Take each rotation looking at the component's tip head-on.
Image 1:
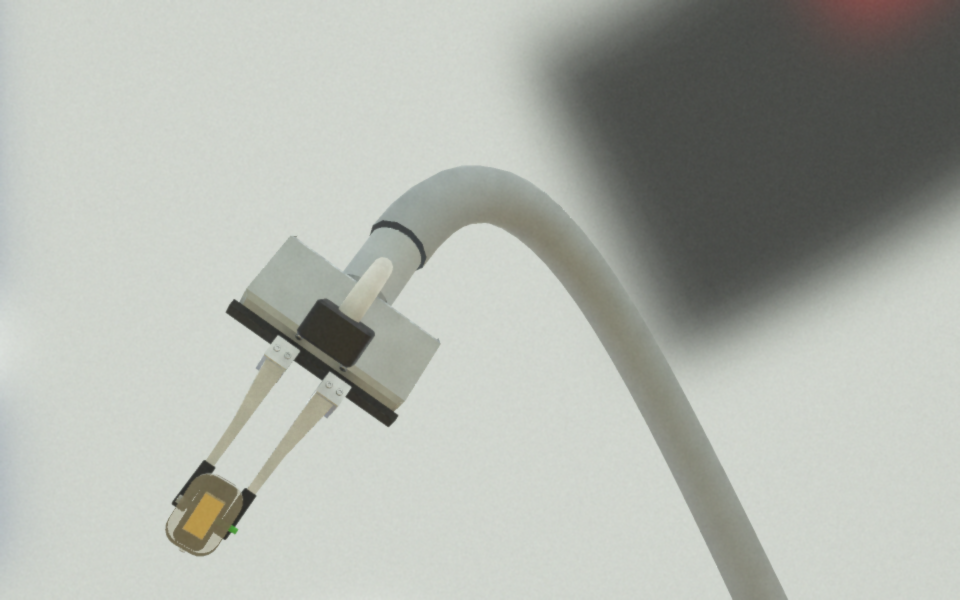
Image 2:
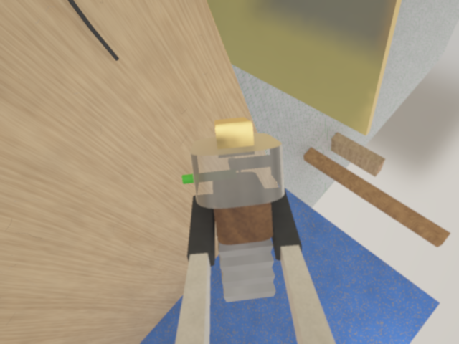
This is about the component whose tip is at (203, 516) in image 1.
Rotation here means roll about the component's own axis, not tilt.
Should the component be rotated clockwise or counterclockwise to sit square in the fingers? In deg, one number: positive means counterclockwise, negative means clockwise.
-4
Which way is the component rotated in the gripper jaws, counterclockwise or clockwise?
counterclockwise
